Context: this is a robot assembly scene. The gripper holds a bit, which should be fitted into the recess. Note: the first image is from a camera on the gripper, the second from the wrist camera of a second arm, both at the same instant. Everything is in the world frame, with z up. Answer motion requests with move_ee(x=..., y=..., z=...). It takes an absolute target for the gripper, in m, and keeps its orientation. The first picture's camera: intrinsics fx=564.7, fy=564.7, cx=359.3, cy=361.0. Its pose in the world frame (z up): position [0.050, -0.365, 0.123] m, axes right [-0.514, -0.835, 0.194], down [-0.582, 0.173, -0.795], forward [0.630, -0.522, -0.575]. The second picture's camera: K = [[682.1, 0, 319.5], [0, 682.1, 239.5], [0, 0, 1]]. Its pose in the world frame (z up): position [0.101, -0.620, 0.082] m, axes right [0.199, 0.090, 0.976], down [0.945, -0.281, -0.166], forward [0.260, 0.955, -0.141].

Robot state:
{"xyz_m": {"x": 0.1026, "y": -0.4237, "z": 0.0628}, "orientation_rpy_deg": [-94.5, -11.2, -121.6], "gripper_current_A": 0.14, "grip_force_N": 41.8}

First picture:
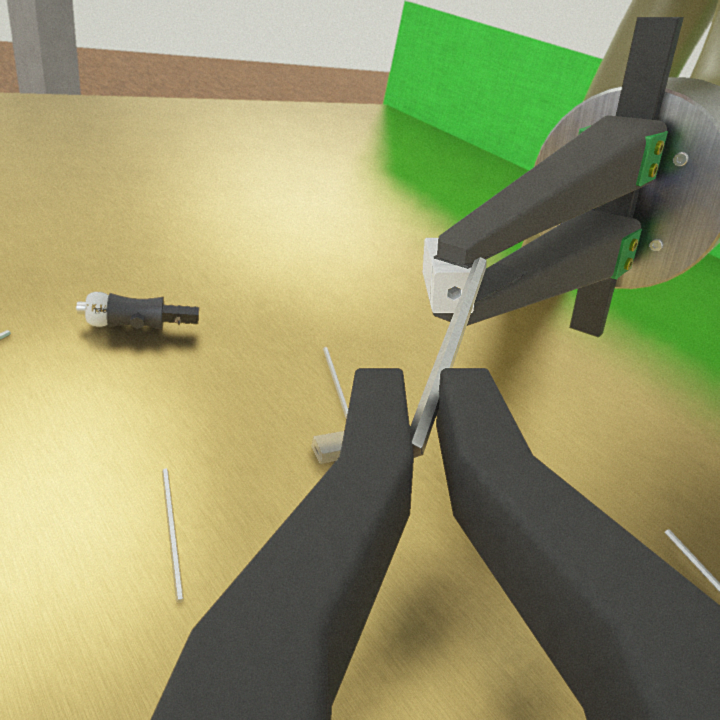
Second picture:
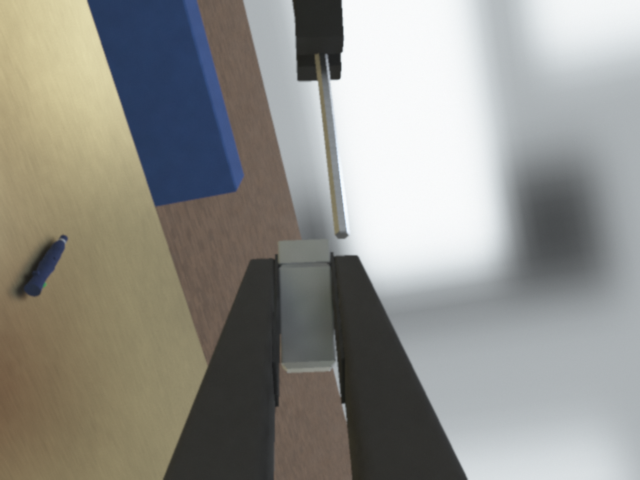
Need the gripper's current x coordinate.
0.1026
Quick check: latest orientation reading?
[-94.5, -11.2, -121.6]
